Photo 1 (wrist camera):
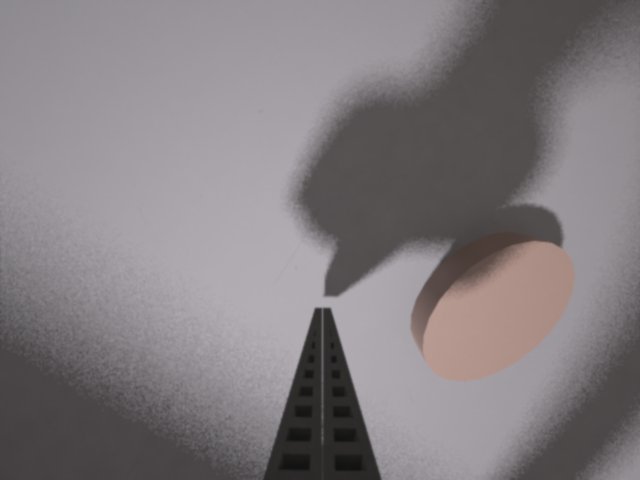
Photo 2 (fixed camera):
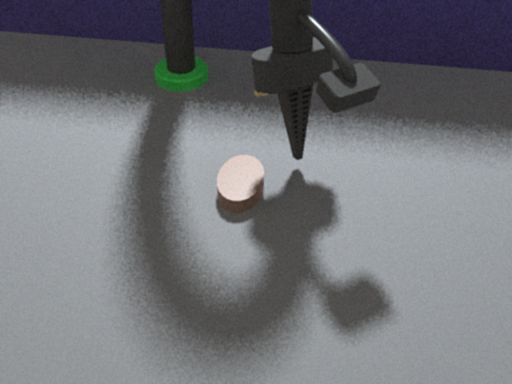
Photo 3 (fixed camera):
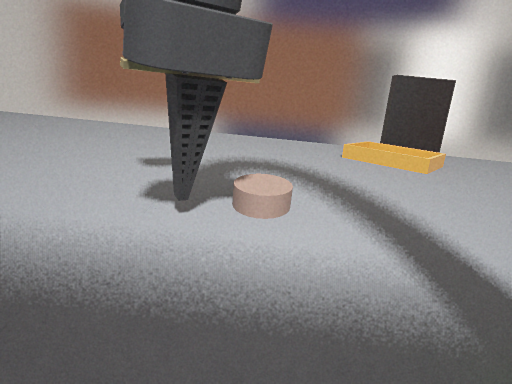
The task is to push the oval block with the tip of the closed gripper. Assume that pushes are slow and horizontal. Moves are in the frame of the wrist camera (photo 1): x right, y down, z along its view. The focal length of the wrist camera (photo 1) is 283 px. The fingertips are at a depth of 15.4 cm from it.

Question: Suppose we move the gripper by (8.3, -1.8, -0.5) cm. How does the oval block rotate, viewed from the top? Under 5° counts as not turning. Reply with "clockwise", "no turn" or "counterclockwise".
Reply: clockwise

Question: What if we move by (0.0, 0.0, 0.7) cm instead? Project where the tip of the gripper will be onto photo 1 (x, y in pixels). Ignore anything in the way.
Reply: (322, 312)
